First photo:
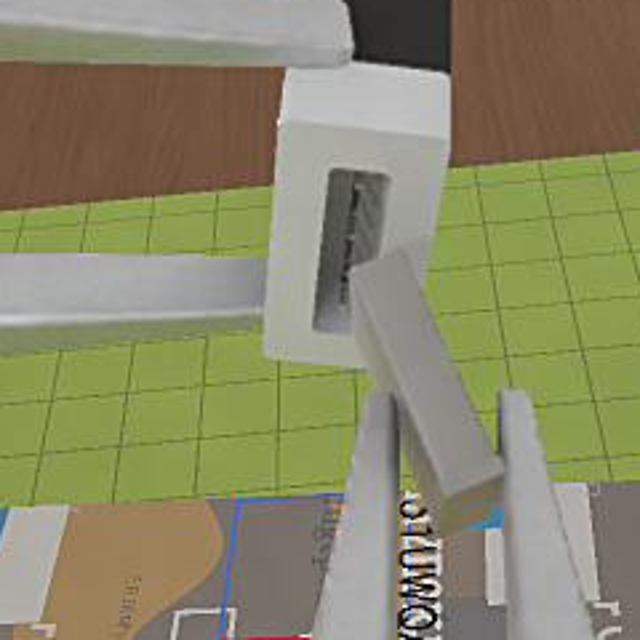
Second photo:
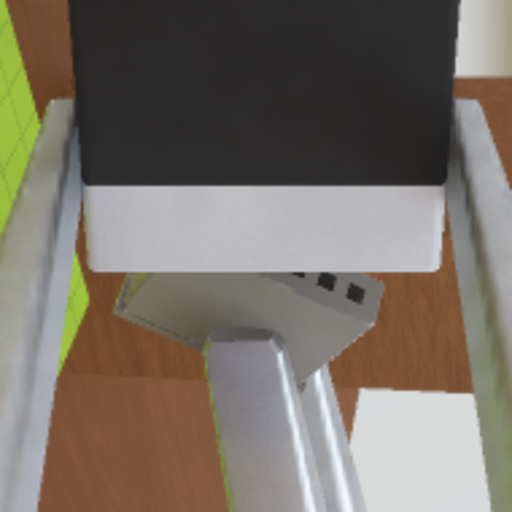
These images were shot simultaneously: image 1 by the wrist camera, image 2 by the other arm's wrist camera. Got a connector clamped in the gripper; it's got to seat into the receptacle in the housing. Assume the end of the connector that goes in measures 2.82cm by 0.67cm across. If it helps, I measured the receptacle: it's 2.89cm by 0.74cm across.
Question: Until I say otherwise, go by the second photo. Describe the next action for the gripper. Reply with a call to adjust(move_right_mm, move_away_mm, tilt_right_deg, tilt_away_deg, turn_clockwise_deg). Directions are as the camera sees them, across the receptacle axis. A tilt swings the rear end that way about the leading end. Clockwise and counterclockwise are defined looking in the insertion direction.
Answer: adjust(-2.4, -3.6, 21, -29, 12)
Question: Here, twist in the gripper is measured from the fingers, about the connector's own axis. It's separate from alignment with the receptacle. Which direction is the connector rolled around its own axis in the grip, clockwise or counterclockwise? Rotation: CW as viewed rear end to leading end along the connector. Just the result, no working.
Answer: clockwise
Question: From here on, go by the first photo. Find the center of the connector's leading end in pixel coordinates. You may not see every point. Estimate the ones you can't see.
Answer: (376, 297)
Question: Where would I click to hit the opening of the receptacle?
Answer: (348, 257)
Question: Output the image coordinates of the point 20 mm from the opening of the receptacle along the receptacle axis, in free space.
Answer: (339, 377)
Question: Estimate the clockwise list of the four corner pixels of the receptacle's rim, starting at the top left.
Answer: (329, 166), (391, 174), (366, 337), (310, 331)
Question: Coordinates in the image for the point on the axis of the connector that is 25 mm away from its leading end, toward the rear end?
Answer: (458, 485)
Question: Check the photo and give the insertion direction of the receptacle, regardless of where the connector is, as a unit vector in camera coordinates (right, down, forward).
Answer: [0.02, -0.76, 0.65]
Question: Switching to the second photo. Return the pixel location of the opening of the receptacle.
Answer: (264, 221)
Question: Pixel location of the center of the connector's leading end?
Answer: (283, 260)
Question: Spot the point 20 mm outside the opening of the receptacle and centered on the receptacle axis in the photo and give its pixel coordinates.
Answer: (264, 346)
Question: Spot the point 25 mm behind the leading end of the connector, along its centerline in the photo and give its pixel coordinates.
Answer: (220, 325)
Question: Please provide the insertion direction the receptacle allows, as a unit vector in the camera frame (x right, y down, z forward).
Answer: [0.00, -0.87, -0.49]
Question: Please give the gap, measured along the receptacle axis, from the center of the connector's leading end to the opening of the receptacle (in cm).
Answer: 0.9 cm
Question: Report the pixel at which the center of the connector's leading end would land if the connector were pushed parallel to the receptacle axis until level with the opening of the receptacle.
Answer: (283, 204)
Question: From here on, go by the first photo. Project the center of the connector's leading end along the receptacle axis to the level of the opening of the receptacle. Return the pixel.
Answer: (379, 246)
